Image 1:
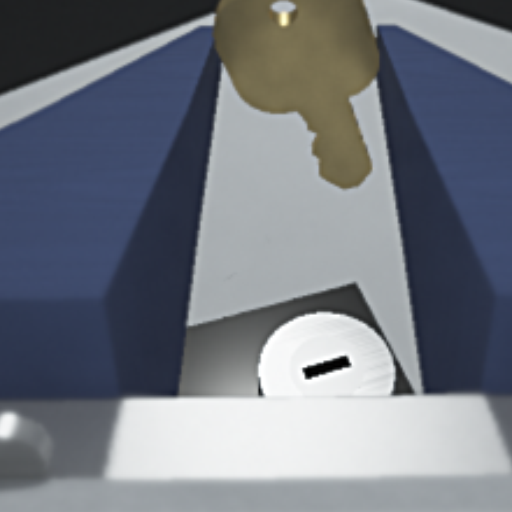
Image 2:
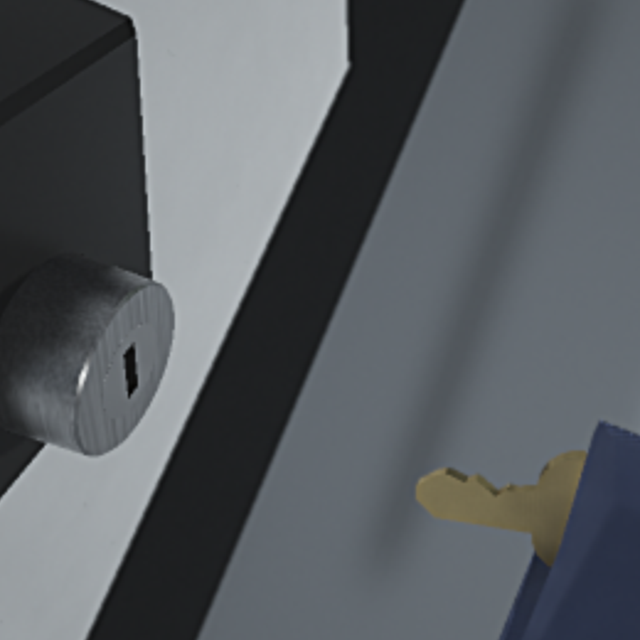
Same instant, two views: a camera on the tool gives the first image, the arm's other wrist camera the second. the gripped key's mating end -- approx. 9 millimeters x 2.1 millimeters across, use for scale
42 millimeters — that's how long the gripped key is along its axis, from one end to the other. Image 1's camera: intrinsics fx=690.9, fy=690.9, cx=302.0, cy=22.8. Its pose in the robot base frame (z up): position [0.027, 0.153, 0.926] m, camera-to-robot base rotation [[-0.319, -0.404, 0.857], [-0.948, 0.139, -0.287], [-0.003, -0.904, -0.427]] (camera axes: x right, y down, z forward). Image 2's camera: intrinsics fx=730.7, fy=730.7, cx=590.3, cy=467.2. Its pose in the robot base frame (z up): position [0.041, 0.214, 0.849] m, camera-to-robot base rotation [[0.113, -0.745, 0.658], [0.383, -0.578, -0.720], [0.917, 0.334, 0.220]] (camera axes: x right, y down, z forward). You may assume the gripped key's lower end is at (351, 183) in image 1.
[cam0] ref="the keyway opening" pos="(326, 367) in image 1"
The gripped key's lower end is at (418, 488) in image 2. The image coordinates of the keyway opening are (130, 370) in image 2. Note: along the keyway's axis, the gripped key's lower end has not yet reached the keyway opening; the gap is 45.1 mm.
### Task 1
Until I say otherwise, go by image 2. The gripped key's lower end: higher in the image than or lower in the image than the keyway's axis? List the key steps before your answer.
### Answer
Tip at (418, 488), keyway at (130, 370)
Gap along the axis ≈ 45.1 mm
Pushed straight in, it lands at (129, 390)
Its miss has a component of 19.5 px down in the image
Scale that way ≈ 6.72 px/mm
Offset = 19.5 / 6.72 = 2.9 mm
Answer: lower

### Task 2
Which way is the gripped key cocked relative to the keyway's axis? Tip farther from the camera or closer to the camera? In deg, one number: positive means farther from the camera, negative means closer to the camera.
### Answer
17

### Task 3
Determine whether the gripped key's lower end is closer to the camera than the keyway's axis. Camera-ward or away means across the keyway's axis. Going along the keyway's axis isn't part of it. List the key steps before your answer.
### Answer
Image 2: tip at (418, 488), keyway at (130, 370)
Image 1: tip at (351, 183), keyway at (326, 367)
Let g be the gap along the axis, d the offset away from image 2's camera, and s the offset downward in image 2
s ≈ 2.9 mm
In image 2 it looks 43.2 mm out along the axis: 0.94 g + 0.34 d = 43.2
In image 1 it looks 3.6 mm across the axis (right is positive): 0.53 d + 0.85 s = 3.6
Solving: g = 45.2 mm, d = 2.1 mm
Answer: no

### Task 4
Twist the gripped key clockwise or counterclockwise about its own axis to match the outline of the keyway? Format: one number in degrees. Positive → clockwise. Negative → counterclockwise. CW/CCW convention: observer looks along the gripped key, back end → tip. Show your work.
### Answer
Across its tip, its midline runs from (418, 481) to (418, 495)
Matched to the keyway, that would run from (417, 483) to (419, 493)
So it's rolled about 18° clockwise
Answer: -18
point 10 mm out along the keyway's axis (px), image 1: (327, 331)
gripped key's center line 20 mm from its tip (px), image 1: (317, 97)
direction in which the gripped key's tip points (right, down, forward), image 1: [0.30, 0.79, 0.53]
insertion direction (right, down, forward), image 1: [0.00, 0.90, 0.43]
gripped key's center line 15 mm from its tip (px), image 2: (507, 503)
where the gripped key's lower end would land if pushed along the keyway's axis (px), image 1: (345, 366)
